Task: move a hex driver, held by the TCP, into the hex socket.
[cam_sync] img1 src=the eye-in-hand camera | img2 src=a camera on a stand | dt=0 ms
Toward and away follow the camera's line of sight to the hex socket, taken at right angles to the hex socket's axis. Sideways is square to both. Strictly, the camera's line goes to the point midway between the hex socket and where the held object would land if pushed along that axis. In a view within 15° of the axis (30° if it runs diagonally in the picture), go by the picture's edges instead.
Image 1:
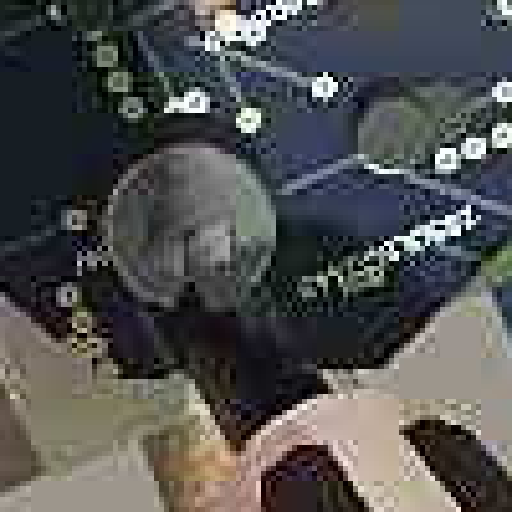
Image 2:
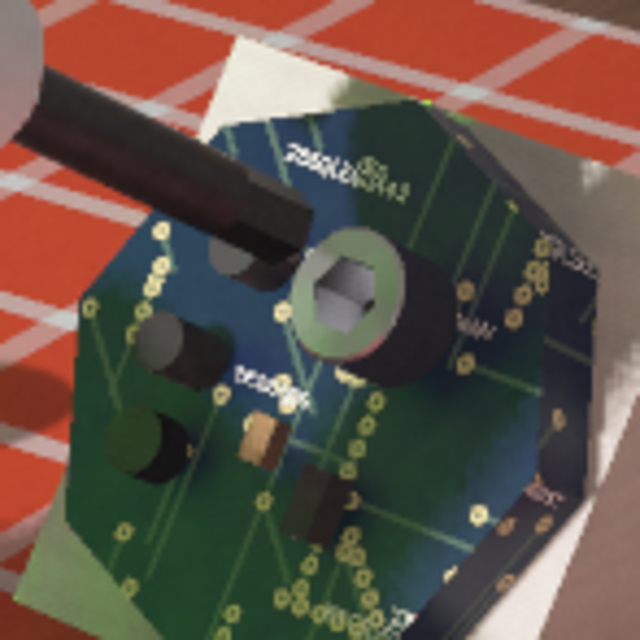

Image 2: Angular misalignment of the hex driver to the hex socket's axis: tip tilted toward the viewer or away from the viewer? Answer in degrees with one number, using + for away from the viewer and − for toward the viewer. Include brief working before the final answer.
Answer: If it were straight, the hex driver would be seen about 37° from end-on
It's seen about 47° from end-on
Its tail end leans 47 - 37 = 10° away from the viewer, so its tip points toward the viewer
So: -10
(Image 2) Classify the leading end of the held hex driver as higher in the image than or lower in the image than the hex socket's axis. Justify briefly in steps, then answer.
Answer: Tip at (288, 229), hex socket at (344, 294)
Gap along the axis ≈ 12.1 mm
Pushed straight in, it lands at (355, 262)
Its miss has a component of 33.5 px toward the top of the picture
Scale that way ≈ 10.42 px/mm
Offset = 33.5 / 10.42 = 3.2 mm
So: higher
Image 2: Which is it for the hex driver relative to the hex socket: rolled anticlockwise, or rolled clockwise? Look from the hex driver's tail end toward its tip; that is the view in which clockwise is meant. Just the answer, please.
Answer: clockwise
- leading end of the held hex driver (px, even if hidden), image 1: (214, 318)
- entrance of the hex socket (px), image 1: (190, 229)
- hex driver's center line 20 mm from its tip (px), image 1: (271, 404)
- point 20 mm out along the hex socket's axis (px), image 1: (197, 319)
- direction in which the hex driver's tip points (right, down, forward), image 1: [-0.16, -0.18, 0.97]
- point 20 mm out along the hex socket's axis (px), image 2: (231, 239)
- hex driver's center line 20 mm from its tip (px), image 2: (147, 161)
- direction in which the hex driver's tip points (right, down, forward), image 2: [0.66, 0.18, 0.73]
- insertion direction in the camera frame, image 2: [0.54, 0.11, 0.83]
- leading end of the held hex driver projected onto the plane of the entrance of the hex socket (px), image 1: (209, 264)
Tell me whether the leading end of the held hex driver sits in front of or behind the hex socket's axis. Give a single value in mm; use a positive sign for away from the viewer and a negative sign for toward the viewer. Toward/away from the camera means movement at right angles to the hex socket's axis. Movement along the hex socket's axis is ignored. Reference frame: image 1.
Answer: +3.0
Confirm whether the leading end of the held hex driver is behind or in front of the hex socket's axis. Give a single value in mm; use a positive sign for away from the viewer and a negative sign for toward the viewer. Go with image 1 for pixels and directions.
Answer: +3.0
